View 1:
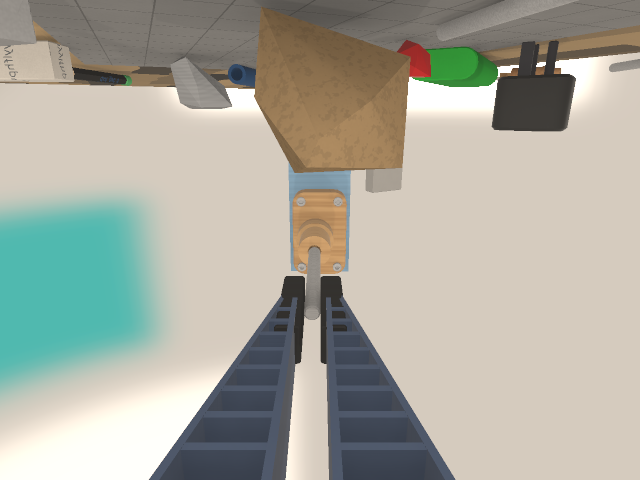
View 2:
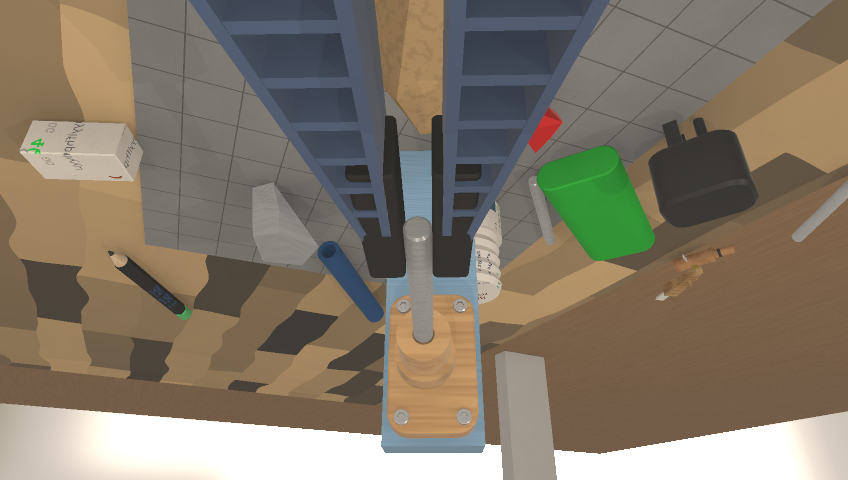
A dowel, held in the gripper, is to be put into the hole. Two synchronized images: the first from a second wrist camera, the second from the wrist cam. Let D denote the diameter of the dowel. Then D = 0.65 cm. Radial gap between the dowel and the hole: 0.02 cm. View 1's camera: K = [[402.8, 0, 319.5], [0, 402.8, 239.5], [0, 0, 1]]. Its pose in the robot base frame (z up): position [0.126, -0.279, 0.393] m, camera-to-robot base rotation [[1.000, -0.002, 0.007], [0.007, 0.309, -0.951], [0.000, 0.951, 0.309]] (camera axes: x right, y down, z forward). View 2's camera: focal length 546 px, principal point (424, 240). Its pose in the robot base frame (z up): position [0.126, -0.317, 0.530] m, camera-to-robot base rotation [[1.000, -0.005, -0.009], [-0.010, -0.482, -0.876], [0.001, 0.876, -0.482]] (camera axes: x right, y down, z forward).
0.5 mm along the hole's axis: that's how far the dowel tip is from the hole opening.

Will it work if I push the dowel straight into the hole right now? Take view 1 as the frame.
Yes. It's lined up and straight, so guide it straight in.
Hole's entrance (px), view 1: (314, 251)
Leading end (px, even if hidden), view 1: (314, 252)
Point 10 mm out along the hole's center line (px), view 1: (314, 257)
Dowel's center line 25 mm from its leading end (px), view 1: (313, 269)
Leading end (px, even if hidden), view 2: (423, 333)
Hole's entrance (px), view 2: (423, 333)
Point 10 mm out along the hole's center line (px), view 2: (422, 323)
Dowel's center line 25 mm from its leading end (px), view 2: (421, 305)
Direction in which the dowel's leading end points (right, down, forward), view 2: [0.02, 0.48, 0.88]
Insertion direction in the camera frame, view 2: [0.02, 0.48, 0.88]
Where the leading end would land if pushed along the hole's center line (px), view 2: (423, 334)
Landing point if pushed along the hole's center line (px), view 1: (314, 251)
